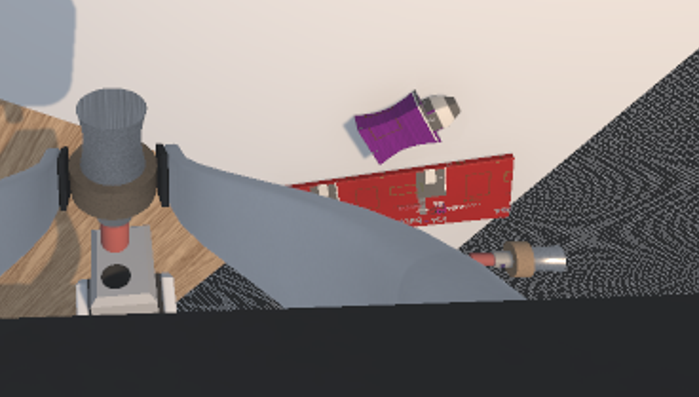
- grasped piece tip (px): (114, 242)
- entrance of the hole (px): (115, 276)
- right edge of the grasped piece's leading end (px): (128, 241)
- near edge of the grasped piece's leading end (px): (116, 252)
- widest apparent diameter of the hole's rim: 30 px
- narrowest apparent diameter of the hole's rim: 25 px
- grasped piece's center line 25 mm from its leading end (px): (113, 186)
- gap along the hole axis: 16.7 mm
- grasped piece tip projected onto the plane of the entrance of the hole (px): (119, 273)
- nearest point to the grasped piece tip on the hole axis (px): (110, 245)
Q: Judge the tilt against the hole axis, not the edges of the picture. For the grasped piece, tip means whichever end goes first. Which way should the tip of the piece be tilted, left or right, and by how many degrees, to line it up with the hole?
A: Right, 5 degrees
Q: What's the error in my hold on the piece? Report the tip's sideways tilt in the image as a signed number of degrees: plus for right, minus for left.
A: -5°
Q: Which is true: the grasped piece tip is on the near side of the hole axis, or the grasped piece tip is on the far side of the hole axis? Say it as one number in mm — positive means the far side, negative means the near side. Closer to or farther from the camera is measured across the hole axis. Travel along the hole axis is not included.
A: 0.8
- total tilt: 5°
